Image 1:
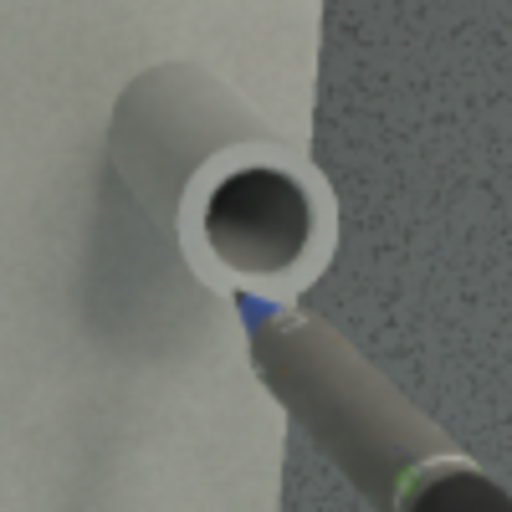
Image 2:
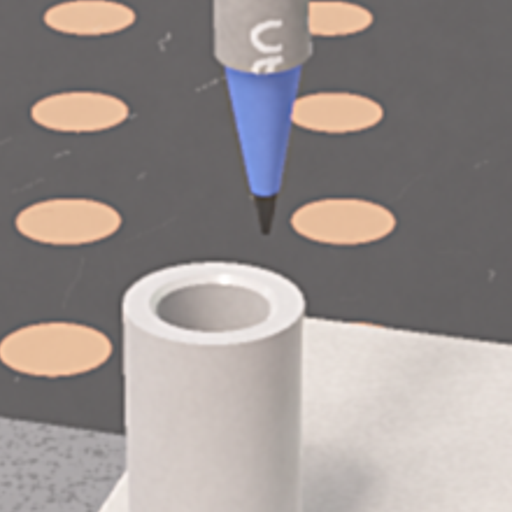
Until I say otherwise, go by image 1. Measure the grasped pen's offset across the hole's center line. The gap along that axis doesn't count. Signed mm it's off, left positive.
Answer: 4 mm
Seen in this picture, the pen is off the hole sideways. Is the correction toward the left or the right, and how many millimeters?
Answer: Toward the right, 4 mm
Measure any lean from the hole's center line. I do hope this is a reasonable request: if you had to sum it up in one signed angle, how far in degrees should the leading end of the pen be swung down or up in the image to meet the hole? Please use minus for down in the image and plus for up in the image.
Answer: +3°
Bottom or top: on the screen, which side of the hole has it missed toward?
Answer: bottom
